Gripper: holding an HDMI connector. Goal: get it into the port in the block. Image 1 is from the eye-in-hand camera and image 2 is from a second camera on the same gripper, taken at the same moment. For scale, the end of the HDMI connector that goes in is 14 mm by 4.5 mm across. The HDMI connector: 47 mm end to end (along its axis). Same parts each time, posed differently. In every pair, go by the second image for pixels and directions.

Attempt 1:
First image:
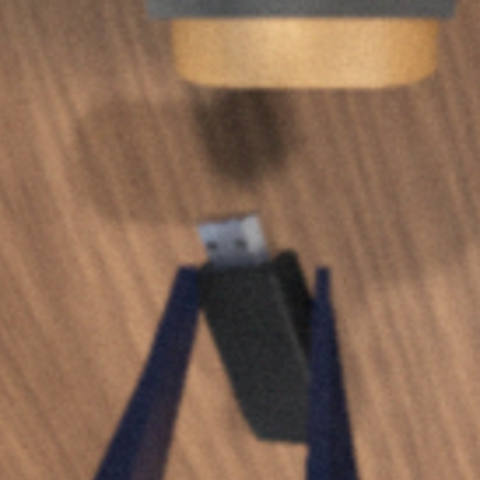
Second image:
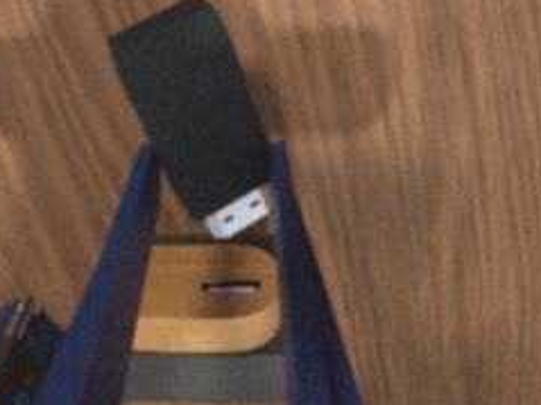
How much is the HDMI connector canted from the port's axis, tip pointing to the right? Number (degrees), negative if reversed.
16

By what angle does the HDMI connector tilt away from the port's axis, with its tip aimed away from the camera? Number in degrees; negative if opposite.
8
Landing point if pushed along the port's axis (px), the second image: (245, 308)

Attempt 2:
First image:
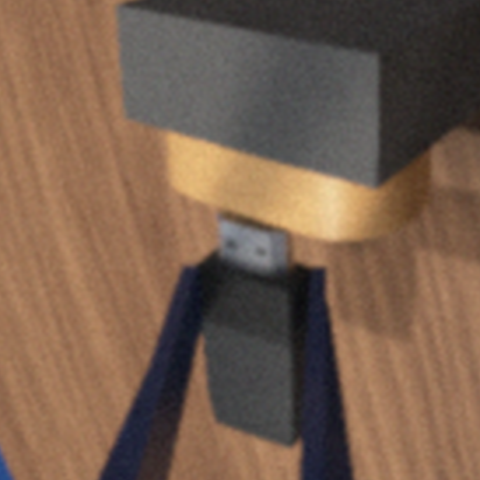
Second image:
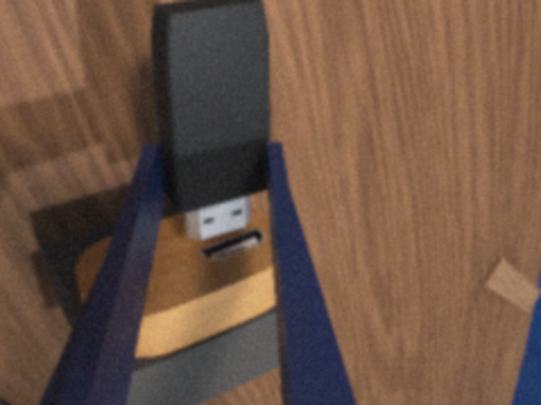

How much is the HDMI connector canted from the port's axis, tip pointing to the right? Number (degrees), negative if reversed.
0

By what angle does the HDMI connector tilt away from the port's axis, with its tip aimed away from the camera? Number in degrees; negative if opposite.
0
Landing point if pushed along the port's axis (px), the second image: (220, 254)

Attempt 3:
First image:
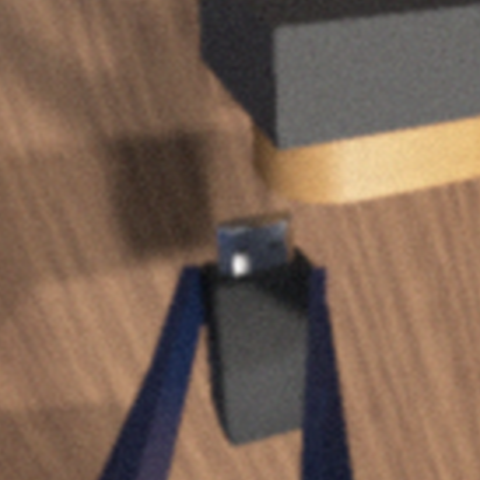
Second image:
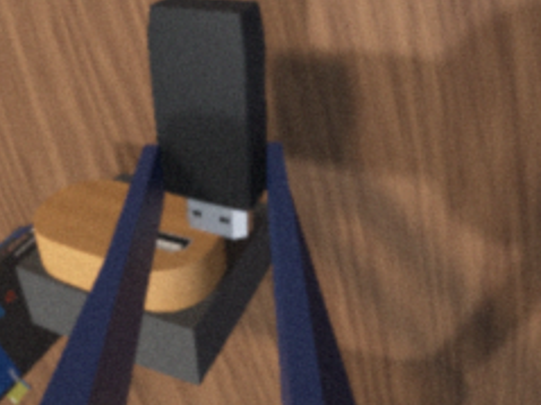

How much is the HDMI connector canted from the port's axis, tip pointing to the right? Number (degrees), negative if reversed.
0

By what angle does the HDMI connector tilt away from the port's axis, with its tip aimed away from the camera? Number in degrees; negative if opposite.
0
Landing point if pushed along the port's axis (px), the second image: (218, 252)

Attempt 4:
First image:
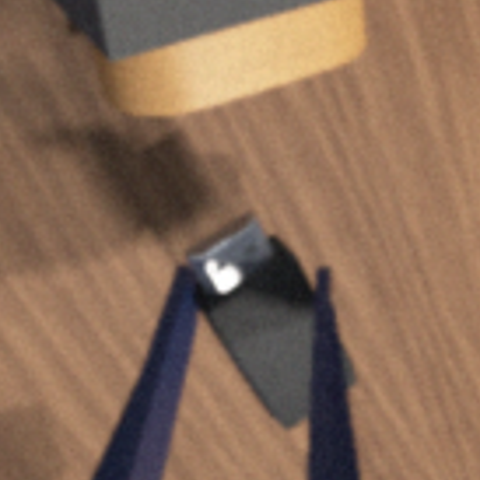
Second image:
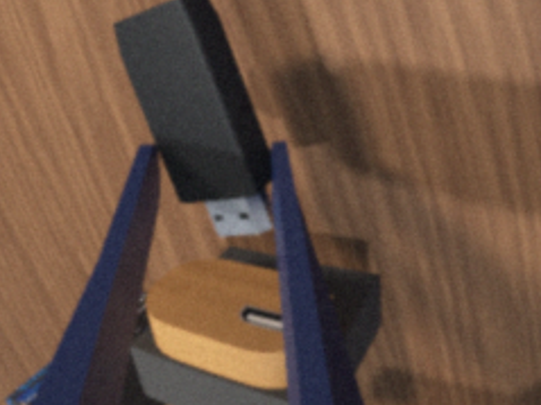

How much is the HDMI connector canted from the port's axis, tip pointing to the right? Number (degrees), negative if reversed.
12

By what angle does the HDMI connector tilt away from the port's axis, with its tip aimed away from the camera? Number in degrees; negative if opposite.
-9
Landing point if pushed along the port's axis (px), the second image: (259, 329)

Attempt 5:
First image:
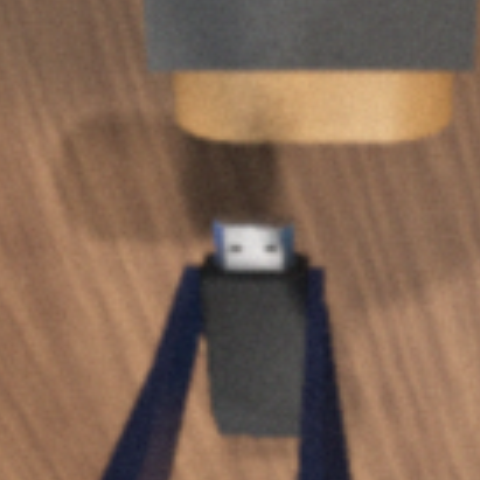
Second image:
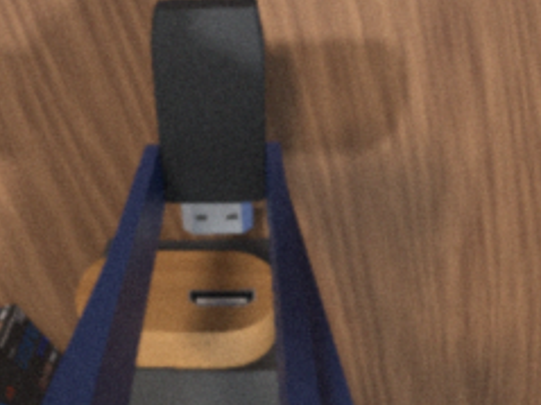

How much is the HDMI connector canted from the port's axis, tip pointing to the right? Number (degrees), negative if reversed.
0

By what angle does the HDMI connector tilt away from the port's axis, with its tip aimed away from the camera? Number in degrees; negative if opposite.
0
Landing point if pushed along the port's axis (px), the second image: (221, 298)

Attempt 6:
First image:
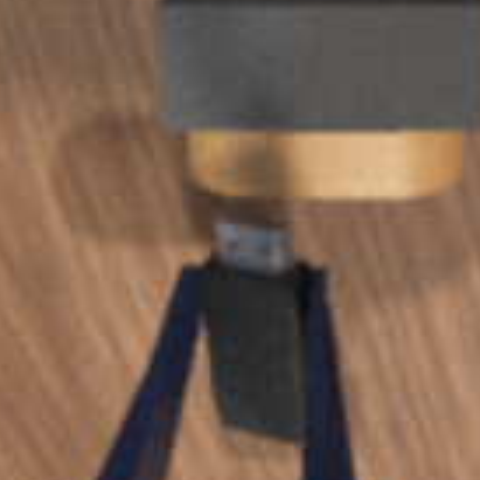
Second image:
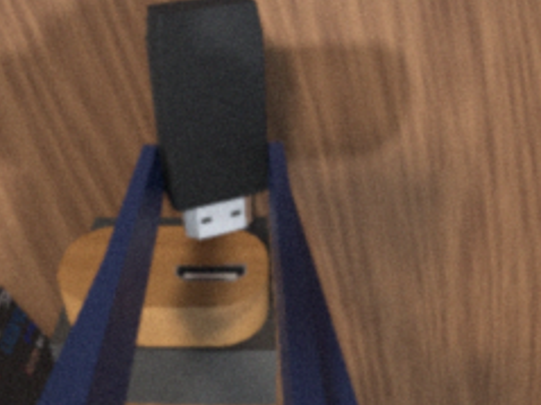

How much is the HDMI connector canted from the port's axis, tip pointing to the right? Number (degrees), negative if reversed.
1

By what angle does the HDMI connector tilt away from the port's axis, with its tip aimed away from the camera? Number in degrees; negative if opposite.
0
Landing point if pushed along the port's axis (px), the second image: (221, 268)
